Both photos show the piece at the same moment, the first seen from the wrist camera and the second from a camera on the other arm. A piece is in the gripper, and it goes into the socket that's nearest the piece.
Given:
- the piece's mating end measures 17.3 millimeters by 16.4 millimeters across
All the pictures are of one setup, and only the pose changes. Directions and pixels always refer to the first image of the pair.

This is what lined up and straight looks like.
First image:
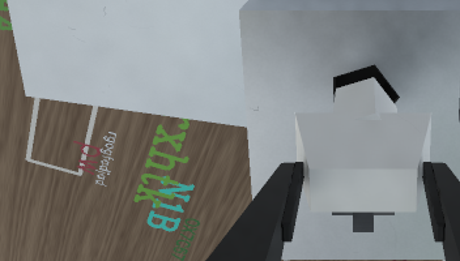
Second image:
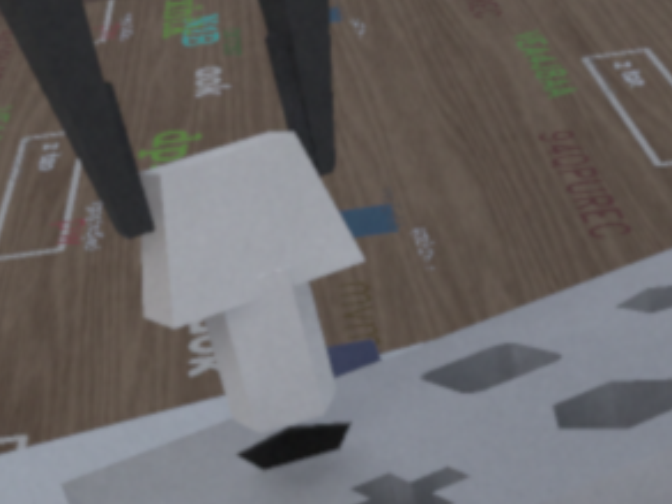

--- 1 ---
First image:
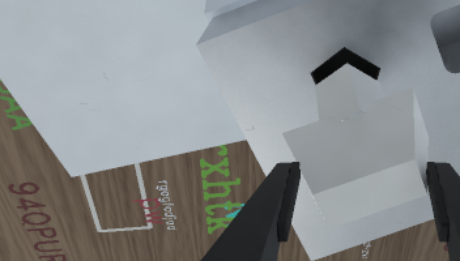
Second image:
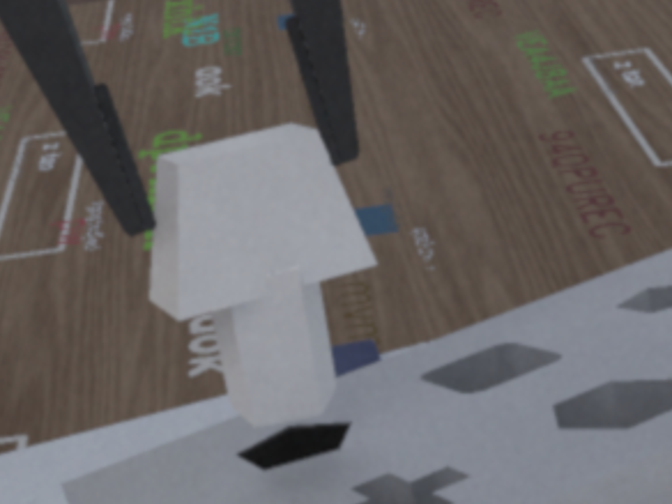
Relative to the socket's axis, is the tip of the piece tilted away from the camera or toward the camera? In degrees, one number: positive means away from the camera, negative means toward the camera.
-4.4
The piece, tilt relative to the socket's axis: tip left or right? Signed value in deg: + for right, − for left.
-4.3
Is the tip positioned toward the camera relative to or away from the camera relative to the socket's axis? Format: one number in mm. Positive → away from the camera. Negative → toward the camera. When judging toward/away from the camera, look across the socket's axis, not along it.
0.0
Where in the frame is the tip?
x=347, y=91
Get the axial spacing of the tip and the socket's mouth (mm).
6.6

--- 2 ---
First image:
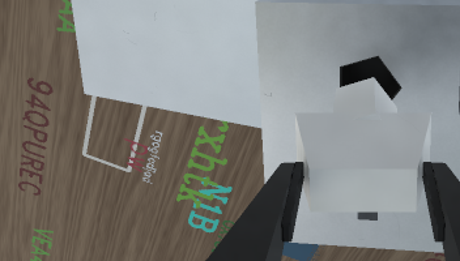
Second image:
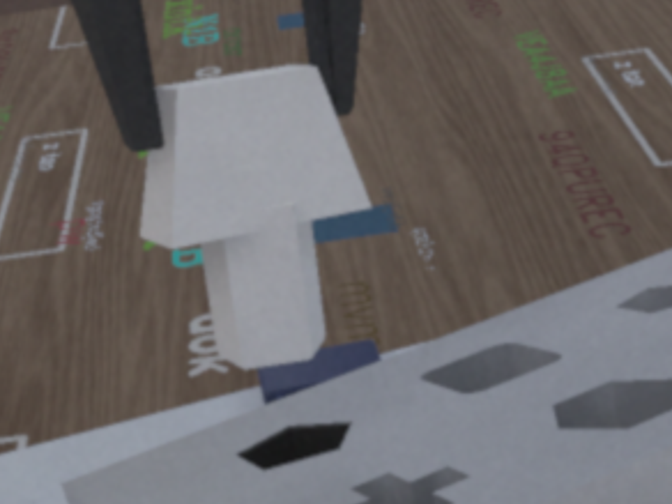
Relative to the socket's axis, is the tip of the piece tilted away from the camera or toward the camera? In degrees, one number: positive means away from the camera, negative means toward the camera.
-1.2
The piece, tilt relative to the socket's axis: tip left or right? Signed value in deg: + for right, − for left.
-7.1
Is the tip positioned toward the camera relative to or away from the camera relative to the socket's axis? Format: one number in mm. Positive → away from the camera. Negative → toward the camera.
-0.1
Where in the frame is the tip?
x=363, y=105
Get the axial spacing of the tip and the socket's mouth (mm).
15.4

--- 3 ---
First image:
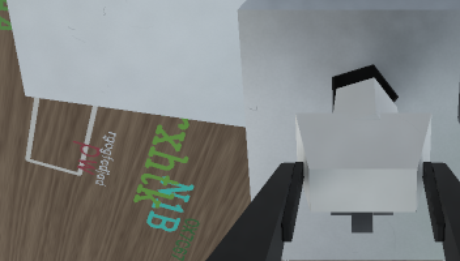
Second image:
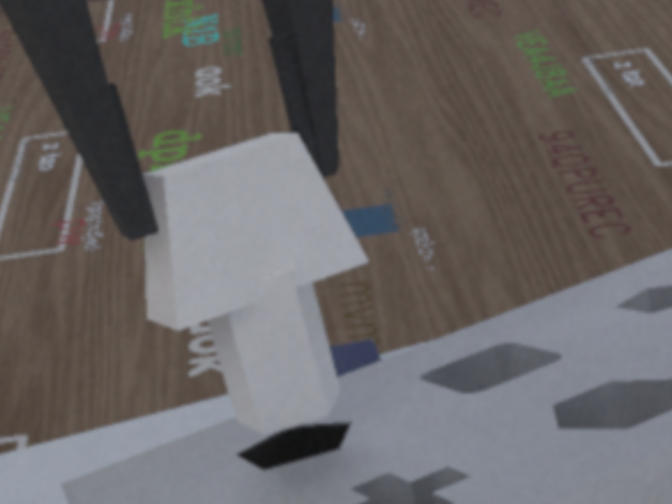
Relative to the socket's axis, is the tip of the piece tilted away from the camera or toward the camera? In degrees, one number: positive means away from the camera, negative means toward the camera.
0.1
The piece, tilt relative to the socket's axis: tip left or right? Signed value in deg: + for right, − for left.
0.2
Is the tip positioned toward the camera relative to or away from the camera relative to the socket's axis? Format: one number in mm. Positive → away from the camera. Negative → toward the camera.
0.3
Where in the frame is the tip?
x=363, y=105
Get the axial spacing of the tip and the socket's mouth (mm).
5.2

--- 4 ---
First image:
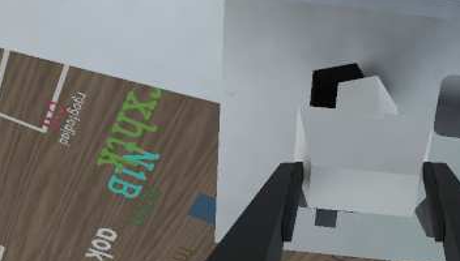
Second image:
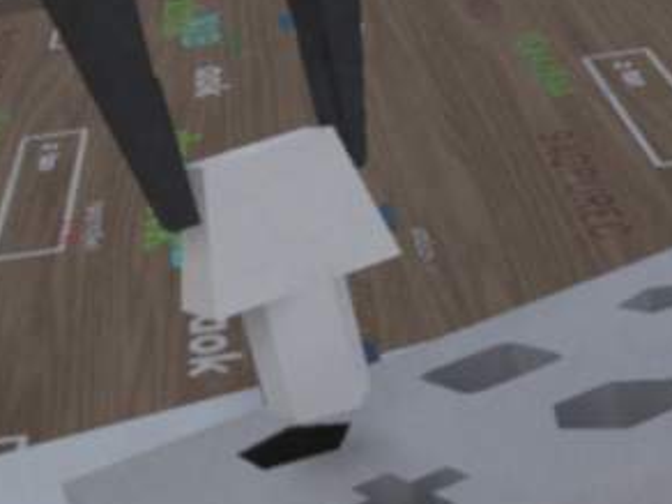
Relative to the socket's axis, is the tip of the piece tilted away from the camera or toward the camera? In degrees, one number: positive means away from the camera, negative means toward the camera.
0.0
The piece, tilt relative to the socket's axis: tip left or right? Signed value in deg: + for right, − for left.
0.0
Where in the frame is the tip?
x=363, y=102
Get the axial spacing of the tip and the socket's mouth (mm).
4.5
